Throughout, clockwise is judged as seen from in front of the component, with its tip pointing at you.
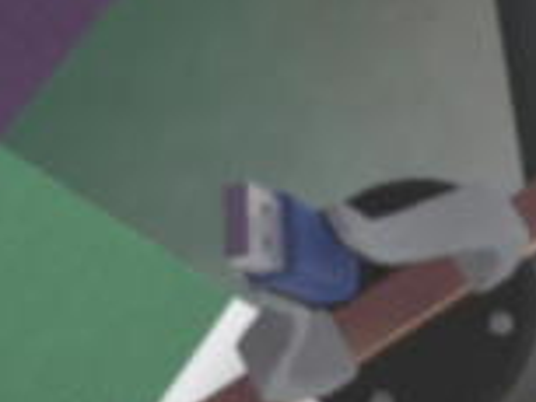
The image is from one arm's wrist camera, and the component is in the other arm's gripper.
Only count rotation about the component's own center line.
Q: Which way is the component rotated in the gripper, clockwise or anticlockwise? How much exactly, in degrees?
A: 25.9 deg clockwise
